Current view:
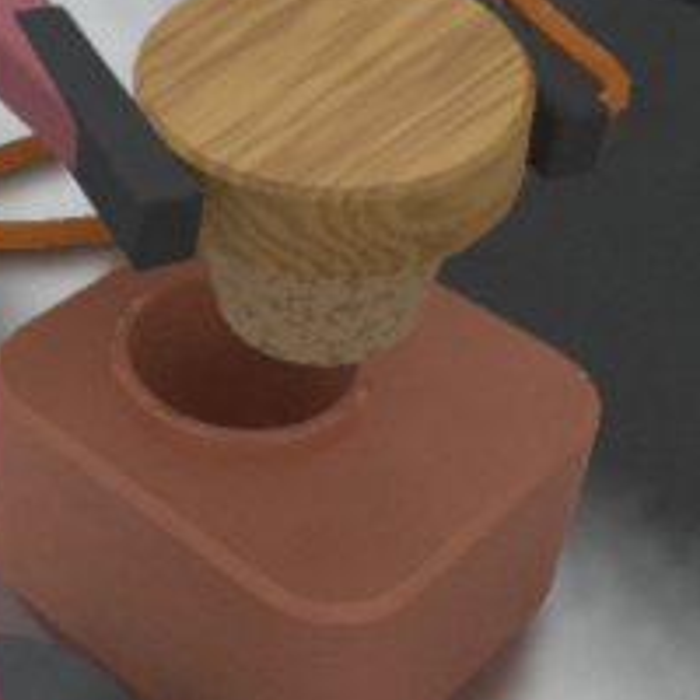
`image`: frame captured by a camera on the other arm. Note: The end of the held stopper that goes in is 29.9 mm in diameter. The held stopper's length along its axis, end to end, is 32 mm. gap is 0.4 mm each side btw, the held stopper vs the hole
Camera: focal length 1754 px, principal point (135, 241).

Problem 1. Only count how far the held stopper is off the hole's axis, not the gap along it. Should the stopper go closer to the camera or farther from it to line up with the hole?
Farther
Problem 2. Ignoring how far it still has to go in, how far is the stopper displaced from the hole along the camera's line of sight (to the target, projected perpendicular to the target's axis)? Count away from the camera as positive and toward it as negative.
-14.9 mm
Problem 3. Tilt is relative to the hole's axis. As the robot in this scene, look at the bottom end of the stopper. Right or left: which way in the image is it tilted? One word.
right
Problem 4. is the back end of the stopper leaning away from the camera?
no
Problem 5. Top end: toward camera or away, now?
toward
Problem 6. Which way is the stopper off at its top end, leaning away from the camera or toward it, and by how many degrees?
Toward the camera, 4.5°
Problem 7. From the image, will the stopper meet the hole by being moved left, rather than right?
Yes
